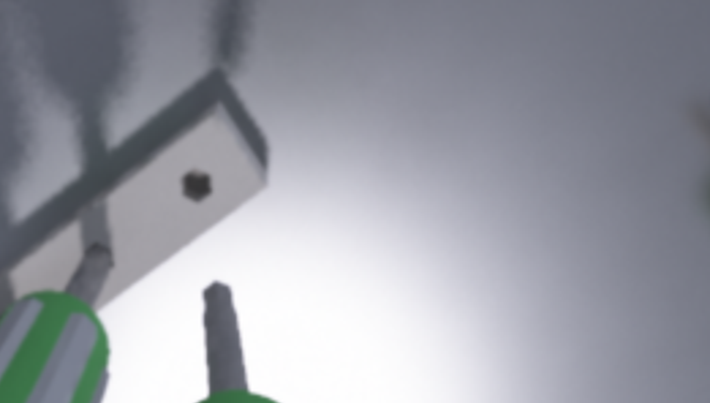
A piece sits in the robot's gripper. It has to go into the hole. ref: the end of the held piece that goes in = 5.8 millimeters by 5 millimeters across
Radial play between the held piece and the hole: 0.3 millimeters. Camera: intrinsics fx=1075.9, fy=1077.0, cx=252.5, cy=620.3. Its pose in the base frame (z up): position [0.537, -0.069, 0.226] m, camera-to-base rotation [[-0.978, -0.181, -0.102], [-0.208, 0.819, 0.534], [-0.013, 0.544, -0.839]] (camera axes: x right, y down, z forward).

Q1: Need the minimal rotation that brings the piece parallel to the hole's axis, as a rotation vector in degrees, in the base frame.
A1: [1, 5, 0]
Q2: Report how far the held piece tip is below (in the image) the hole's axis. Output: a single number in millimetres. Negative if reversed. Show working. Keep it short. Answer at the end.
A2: Tip at [217, 296], hole at [196, 185]
Gap along the axis ≈ 42.0 mm
Pushed straight in, it lands at [226, 232]
Its miss has a component of 46.7 px down in the image
Scale that way ≈ 5.51 px/mm
Offset = 46.7 / 5.51 = 8.5 mm
Final answer: 8.5
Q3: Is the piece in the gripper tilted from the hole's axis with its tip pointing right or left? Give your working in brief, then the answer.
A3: Tip at [217, 296]
30 mm back along its center line: [225, 366]
If it were straight, that would be at [208, 360]
The difference has a component of 16.8 px right
At about 7.32 px/mm, that's 16.8 / 7.32 = 2.3 mm
Its tail end leans asin(2.3 / 30) = 4° that way, so its tip points left
Final answer: left
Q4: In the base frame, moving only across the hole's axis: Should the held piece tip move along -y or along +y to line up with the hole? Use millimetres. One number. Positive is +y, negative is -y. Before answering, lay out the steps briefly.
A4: Move right ≈ -5.6 mm, along [-0.98, -0.21, 0.00]
Move down in the image ≈ -8.5 mm, along [-0.21, 0.98, 0.00]
y: -5.6 × -0.21 + -8.5 × 0.98 = -7.2 mm
Final answer: -7.2
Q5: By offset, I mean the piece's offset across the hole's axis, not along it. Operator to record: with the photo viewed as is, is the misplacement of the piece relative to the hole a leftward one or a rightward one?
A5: Rightward
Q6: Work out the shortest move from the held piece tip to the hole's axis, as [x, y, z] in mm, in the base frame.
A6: [7.2, -7.1, 0.0]
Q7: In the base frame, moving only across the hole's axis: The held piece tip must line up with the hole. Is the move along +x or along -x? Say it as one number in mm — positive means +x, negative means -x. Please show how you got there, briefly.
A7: Move right ≈ -5.6 mm, along [-0.98, -0.21, 0.00]
Move down in the image ≈ -8.5 mm, along [-0.21, 0.98, 0.00]
x: -5.6 × -0.98 + -8.5 × -0.21 = 7.3 mm
Final answer: 7.3
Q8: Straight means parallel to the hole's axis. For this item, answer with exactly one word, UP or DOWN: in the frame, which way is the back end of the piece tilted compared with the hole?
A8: DOWN
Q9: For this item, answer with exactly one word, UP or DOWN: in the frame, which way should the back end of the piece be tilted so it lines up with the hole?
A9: UP
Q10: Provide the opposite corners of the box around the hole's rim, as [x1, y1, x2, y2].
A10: [181, 168, 211, 202]
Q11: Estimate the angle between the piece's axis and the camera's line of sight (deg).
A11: 18 degrees
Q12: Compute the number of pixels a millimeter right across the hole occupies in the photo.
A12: 5.3
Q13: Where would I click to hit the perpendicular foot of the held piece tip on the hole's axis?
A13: [180, 241]
